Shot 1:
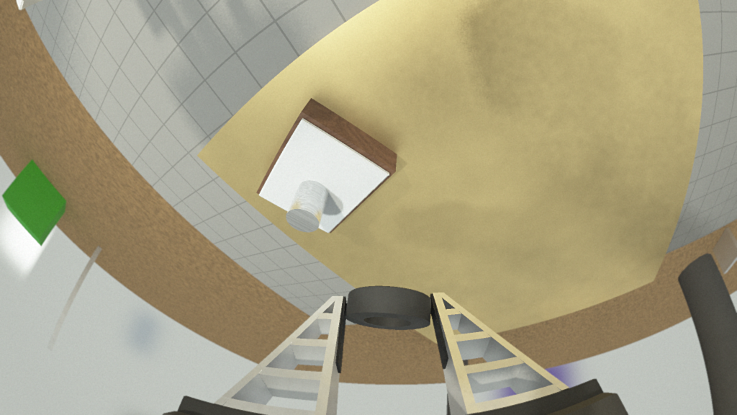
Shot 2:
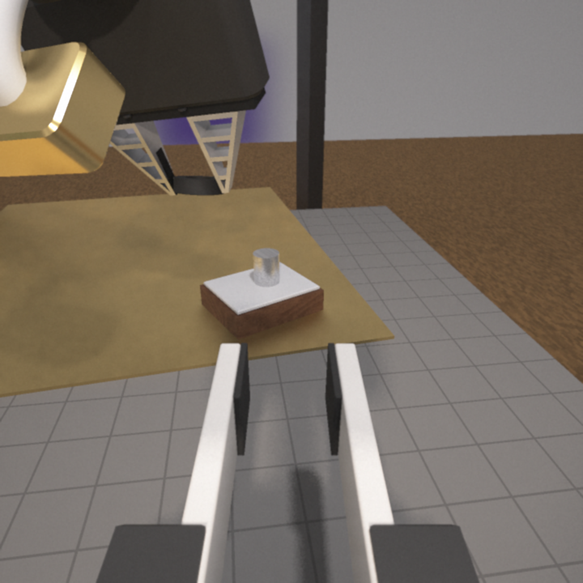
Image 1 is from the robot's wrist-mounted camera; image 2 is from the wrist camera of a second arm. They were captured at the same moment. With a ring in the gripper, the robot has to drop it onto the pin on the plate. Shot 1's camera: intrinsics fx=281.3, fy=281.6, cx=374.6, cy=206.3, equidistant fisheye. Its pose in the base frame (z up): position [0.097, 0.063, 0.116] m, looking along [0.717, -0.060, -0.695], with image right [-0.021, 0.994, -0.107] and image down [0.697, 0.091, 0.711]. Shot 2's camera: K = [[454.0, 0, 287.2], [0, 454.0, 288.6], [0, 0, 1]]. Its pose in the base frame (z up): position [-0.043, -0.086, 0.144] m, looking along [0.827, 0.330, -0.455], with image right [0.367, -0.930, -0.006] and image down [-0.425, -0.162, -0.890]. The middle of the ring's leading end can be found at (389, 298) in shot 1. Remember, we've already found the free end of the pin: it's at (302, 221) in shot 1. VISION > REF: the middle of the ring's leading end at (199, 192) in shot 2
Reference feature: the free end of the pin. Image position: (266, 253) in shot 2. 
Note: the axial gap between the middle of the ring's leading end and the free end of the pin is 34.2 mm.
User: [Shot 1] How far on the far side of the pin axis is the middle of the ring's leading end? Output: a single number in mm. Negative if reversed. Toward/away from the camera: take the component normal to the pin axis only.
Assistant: -10.1
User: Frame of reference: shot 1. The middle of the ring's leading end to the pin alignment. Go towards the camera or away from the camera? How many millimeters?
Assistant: Away, 10.1 mm
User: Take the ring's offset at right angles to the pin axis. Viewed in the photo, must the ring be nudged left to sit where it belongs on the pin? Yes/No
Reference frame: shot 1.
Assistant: Yes
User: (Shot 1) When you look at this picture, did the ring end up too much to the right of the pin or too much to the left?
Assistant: right
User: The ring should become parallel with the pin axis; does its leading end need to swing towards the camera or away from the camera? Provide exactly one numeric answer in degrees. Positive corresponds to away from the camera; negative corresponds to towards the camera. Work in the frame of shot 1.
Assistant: 10
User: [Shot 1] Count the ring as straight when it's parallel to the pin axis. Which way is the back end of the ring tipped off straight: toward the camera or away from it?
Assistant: The back end is tipped away from the camera.
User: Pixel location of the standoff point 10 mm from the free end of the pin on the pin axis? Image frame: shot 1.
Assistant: (296, 237)
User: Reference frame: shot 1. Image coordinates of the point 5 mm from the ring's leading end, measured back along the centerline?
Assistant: (388, 311)
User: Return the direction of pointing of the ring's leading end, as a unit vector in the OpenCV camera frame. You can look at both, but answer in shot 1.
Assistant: [0.10, -0.82, 0.56]
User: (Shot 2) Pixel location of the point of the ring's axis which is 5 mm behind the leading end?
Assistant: (199, 184)
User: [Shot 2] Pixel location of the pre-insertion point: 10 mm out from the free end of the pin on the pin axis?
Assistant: (265, 237)
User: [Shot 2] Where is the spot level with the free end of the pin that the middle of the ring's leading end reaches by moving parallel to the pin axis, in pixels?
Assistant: (204, 245)
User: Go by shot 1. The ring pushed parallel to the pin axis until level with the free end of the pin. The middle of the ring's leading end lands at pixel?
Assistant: (395, 227)
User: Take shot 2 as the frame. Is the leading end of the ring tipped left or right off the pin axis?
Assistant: Left
